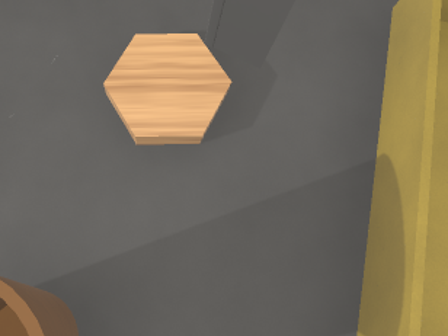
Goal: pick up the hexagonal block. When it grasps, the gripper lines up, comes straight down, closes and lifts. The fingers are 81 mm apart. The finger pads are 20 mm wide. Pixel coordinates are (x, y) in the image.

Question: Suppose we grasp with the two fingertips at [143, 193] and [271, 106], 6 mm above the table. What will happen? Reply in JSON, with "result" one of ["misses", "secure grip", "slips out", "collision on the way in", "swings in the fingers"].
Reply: {"result": "slips out"}
